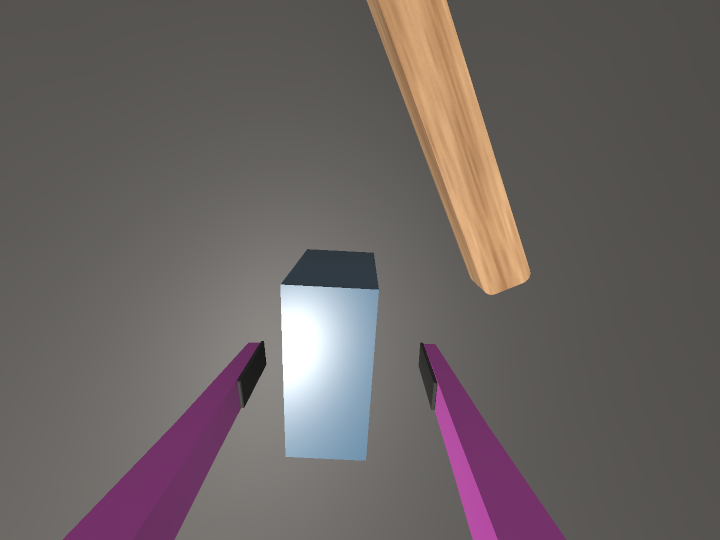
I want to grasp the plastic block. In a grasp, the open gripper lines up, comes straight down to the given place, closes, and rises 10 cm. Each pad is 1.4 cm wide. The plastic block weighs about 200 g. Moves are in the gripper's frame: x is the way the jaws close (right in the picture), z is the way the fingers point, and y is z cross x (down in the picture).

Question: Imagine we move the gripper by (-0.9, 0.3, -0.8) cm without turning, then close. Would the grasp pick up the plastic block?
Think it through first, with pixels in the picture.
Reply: Open fingertips: (243, 366) and (403, 367)
Their height above the table: 5.1 cm
Way in: clear.
The fingers overlap it by 1.0 cm from their tips.
Width at the pads: 4.0 cm
Once gripped, the pads press on it head-on.
Weight: about 200 g
Center of mass: (333, 345), 0.1 cm horizontally from the middle of where it's gripped
The pads can hold that.
Answer: Yes.

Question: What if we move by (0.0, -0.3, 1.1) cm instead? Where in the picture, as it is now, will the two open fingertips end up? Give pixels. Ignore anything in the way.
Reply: (271, 337) and (415, 338)

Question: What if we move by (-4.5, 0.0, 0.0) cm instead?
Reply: (176, 351) and (329, 353)

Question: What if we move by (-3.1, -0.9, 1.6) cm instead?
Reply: (216, 321) and (358, 322)
